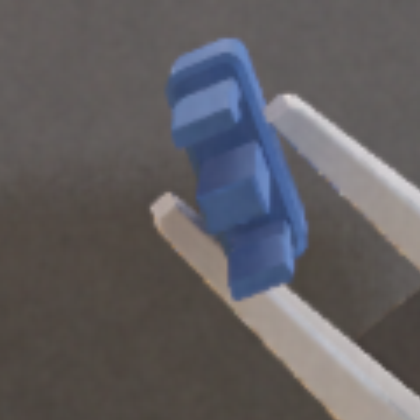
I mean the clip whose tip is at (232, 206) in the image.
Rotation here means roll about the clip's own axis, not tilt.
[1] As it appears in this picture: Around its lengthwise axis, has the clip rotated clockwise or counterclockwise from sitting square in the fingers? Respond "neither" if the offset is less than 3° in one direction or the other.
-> clockwise
